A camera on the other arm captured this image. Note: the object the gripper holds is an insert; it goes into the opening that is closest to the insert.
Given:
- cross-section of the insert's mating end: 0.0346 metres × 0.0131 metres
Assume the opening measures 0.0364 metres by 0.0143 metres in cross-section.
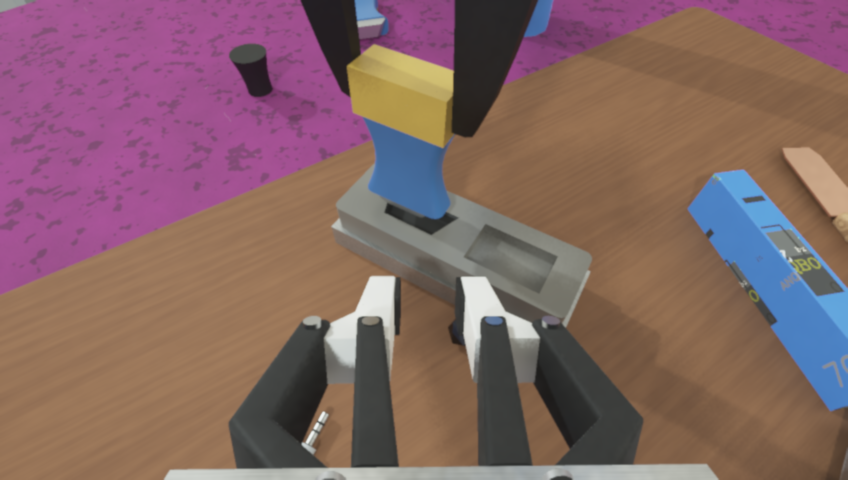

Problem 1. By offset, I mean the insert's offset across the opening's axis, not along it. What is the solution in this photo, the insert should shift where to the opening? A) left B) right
B

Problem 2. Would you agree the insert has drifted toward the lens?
No

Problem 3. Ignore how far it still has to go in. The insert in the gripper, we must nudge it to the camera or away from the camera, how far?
To the camera, 2.7 mm.

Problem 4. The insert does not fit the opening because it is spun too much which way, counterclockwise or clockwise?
counterclockwise
